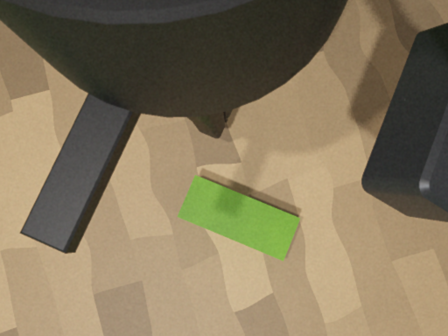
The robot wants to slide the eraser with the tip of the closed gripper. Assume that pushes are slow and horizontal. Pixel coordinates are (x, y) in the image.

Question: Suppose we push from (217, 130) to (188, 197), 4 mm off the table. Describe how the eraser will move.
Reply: It slides, and turns counterclockwise by about 30° (seen from above).
